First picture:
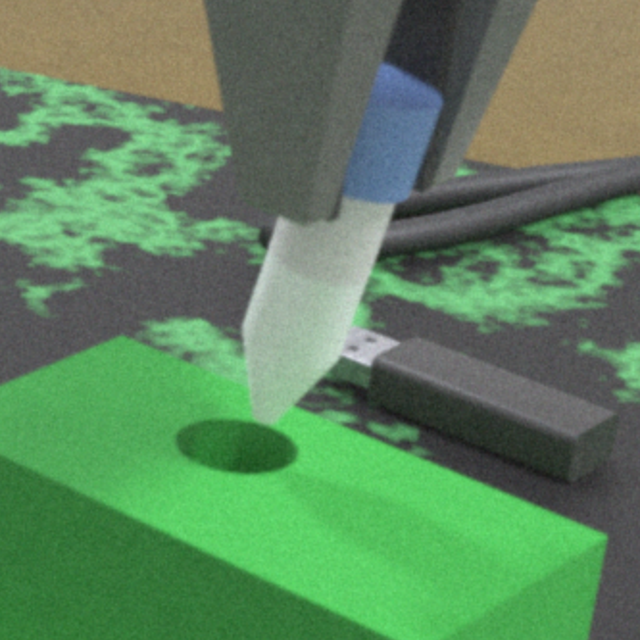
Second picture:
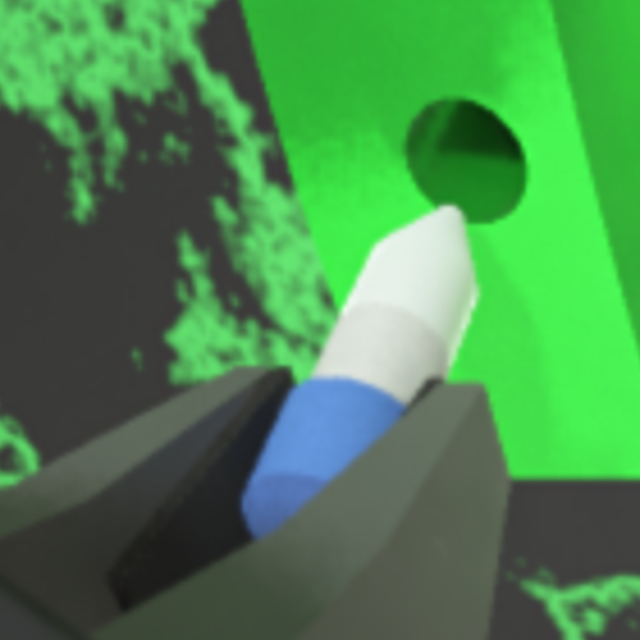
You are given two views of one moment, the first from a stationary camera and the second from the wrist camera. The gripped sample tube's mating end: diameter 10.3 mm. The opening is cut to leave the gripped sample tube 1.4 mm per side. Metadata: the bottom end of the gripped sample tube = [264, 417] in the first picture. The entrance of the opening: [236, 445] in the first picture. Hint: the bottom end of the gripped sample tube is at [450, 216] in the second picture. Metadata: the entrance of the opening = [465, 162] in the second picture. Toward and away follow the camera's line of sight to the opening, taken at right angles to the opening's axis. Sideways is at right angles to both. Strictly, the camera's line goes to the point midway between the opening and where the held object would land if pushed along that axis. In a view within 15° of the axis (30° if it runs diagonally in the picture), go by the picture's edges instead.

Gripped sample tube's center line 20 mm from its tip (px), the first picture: [323, 248]
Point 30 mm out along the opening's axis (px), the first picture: [268, 180]
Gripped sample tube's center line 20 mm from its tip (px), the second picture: [386, 362]
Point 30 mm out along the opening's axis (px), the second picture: [315, 329]
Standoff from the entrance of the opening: 4.7 mm
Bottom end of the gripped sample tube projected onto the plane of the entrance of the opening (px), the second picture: [470, 194]
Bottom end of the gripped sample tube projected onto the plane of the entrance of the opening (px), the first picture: [259, 457]
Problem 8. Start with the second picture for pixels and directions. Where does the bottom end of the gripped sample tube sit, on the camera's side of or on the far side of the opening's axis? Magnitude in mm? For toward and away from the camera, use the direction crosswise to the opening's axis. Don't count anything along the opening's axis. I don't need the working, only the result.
2.3 mm to the far side
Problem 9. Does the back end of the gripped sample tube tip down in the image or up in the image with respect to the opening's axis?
Down
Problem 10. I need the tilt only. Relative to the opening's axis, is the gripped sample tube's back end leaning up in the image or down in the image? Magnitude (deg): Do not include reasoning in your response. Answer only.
11 degrees down
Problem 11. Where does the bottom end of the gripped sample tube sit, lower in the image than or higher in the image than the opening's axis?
Lower
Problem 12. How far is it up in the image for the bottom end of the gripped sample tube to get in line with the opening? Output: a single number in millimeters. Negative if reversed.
2.4
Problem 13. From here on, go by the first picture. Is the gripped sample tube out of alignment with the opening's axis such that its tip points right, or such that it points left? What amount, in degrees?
11 degrees left
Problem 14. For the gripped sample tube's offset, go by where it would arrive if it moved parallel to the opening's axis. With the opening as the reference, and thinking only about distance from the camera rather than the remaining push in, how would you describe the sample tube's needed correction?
Further from the camera
